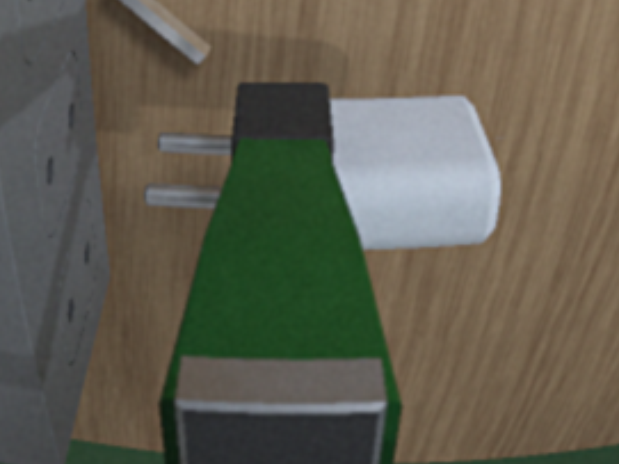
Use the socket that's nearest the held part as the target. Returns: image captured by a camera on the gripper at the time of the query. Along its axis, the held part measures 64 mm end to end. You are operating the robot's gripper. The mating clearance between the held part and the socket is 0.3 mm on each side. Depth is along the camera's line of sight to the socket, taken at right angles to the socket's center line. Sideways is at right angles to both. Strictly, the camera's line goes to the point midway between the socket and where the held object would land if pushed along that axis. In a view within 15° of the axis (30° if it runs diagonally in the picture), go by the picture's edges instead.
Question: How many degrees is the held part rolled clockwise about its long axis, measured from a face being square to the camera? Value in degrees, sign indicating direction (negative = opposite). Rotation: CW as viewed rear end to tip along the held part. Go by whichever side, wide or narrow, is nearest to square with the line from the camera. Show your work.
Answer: Across its tip, its midline runs from (152, 158) to (153, 175)
Square to the camera, that would run from (153, 156) to (152, 176)
So it's rolled about 35° anticlockwise
Final answer: -35

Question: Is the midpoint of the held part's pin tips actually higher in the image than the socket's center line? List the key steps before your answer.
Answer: Tip at (152, 166), socket at (61, 142)
Gap along the axis ≈ 17.6 mm
Pushed straight in, it lands at (64, 158)
Its miss has a component of 16.1 px toward the bottom of the picture
Scale that way ≈ 4.85 px/mm
Offset = 16.1 / 4.85 = 3.3 mm
Final answer: no

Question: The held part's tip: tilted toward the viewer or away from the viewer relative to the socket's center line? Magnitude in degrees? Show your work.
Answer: If it were straight, the held part would be seen about 83° from end-on
It's seen about 82° from end-on
Its rear end leans 83 - 82 = 1° toward the viewer, so its tip points away from the viewer
Final answer: 1 degree away

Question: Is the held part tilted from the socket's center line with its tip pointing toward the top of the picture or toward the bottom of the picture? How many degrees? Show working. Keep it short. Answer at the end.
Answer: Tip at (152, 166)
50 mm back along its center line: (410, 169)
If it were straight, that would be at (410, 170)
The difference has a component of 1.3 px toward the top of the picture
At about 4.86 px/mm, that's 1.3 / 4.86 = 0.3 mm
Its rear end leans asin(0.3 / 50) = 0° that way
Final answer: 0 degrees
